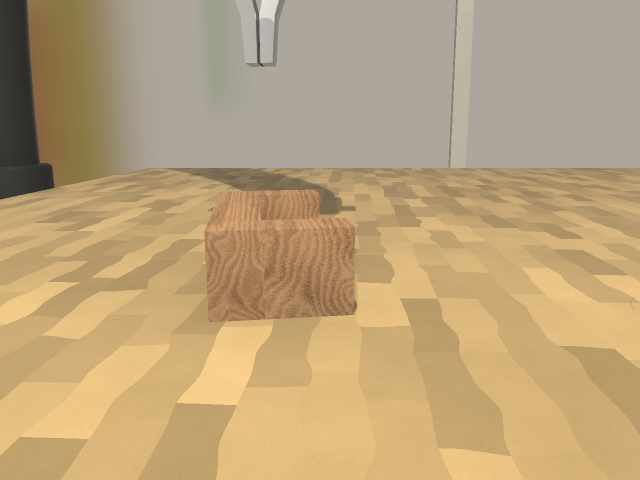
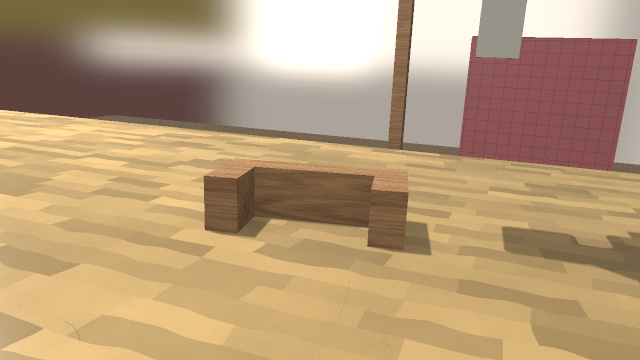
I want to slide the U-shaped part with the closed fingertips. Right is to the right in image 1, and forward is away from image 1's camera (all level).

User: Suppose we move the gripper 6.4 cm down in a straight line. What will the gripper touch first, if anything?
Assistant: Nothing
